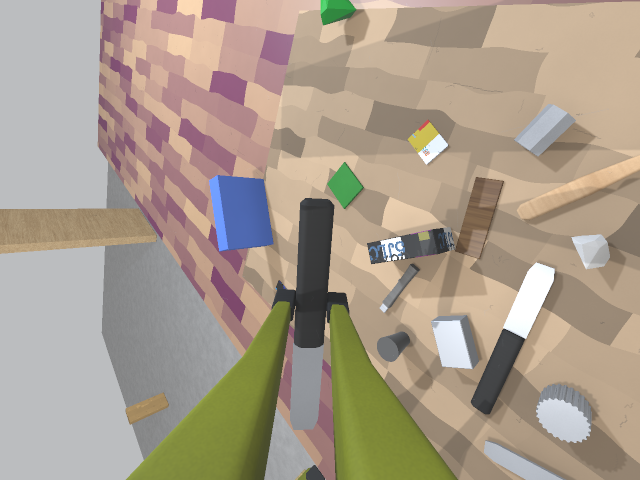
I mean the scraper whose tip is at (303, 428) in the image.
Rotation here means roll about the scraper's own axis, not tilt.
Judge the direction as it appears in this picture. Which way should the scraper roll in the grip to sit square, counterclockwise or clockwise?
Clockwise
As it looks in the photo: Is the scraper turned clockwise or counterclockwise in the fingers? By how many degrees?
Counterclockwise, 5.4°
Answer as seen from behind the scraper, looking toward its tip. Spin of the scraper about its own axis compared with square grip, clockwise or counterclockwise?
Counterclockwise
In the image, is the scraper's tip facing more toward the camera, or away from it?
Away
